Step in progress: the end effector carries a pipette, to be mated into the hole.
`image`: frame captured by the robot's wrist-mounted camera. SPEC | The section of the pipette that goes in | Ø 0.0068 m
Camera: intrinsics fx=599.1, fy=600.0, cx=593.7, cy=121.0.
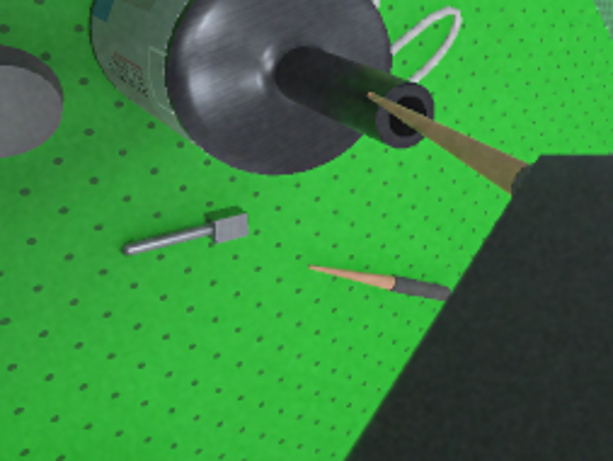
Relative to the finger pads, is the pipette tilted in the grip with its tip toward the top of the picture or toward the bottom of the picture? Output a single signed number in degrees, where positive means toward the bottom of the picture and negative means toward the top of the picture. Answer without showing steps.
-8

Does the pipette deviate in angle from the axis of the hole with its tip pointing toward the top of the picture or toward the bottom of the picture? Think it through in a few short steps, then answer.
Tip at [370, 94]
30 mm back along its center line: [455, 143]
If it were straight, that would be at [455, 128]
The difference has a component of 13.2 px toward the bottom of the picture
At about 5.07 px/mm, that's 13.2 / 5.07 = 2.6 mm
Its back end leans asin(2.6 / 30) = 5° that way, so its tip points toward the top of the picture
=> up

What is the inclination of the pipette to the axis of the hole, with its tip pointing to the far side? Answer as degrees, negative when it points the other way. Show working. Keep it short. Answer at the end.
Tip at [370, 94]
30 mm back along its center line: [455, 143]
If it were straight, that would be at [455, 128]
The difference has a component of 6.6 px to the far side
At about 3.77 px/mm, that's 6.6 / 3.77 = 1.8 mm
Its back end leans asin(1.8 / 30) = 3° that way, so its tip points to the near side
=> -3

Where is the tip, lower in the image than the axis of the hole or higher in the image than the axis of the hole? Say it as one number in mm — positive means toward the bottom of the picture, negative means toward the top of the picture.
-1.4

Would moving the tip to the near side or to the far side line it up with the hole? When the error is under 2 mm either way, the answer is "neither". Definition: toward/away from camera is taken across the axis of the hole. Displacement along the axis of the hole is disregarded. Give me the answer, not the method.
far side

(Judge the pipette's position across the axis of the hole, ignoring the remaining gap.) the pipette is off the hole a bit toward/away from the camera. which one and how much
toward, 12.2 mm

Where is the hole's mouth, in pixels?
[408, 116]

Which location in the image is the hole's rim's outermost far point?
[424, 123]

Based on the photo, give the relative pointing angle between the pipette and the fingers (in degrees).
51

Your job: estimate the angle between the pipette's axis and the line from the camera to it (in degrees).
38

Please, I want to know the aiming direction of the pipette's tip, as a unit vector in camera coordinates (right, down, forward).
[-0.77, -0.34, 0.54]

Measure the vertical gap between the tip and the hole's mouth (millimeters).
0.2

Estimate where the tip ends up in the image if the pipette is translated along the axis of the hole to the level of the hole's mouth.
[369, 94]
